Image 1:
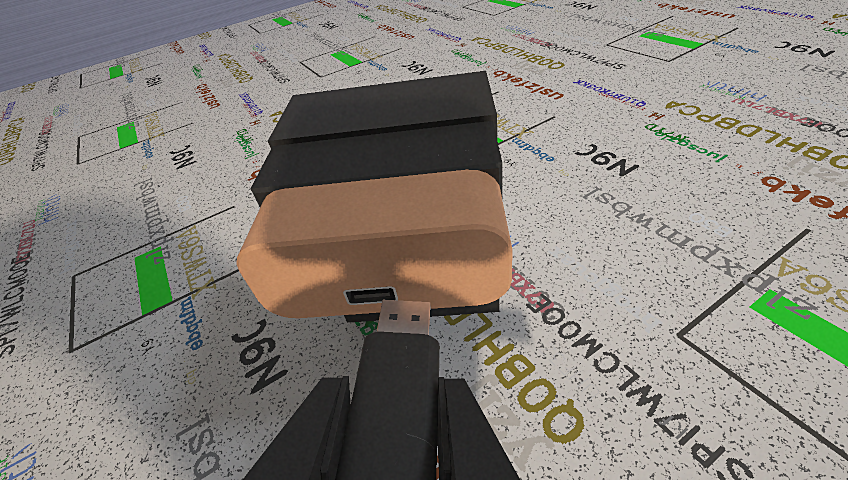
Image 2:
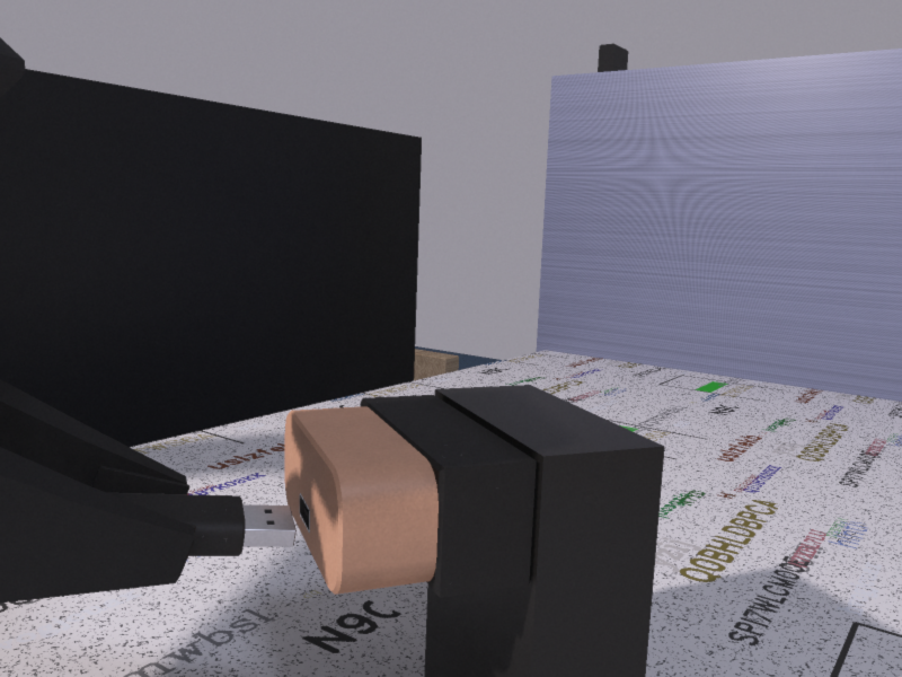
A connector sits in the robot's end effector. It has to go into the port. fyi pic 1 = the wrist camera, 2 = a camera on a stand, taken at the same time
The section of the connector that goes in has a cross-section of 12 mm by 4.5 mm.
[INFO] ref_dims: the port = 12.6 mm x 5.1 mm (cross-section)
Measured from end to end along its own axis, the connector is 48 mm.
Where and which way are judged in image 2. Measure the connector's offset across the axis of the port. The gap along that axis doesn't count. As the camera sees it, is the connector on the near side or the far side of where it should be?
the near side
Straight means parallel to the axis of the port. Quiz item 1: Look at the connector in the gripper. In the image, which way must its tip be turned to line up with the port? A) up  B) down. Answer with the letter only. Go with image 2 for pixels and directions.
A
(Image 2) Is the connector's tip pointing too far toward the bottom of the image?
Yes
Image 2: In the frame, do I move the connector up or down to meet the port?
up
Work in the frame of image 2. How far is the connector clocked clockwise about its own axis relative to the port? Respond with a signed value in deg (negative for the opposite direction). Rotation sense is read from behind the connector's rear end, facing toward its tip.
8.8
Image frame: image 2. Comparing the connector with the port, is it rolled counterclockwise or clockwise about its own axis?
clockwise
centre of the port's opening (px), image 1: (370, 295)
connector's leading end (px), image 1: (406, 306)
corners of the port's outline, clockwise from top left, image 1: (345, 291), (392, 287), (396, 300), (350, 303)
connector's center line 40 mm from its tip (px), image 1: (387, 474)
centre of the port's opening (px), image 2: (304, 512)
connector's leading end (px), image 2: (291, 525)
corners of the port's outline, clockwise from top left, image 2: (300, 494), (309, 511), (309, 531), (300, 513)
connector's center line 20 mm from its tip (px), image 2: (206, 524)
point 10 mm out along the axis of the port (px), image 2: (265, 516)
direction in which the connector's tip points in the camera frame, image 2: [0.93, 0.10, 0.36]
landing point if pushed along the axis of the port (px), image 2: (312, 523)
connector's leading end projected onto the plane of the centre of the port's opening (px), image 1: (407, 290)
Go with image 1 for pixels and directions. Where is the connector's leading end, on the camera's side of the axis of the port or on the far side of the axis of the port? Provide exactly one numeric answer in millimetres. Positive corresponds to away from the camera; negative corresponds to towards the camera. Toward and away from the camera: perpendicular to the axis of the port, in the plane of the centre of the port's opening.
-3
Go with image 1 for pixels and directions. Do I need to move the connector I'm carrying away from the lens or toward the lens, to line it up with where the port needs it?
I need to move it away from the lens.
